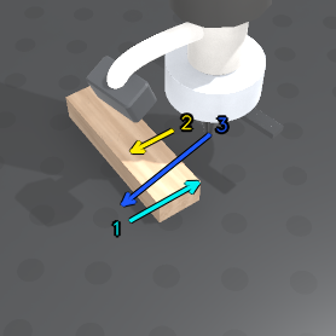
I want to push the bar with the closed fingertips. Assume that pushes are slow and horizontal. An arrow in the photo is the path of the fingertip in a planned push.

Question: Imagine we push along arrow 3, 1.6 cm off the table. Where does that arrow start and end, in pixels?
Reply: From (209, 135) to (123, 204)

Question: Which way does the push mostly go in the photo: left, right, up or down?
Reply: left

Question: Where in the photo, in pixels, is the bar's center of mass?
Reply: (130, 146)

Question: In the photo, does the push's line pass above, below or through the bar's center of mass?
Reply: Below it

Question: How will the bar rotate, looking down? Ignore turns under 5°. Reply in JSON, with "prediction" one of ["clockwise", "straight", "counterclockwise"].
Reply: {"prediction": "clockwise"}
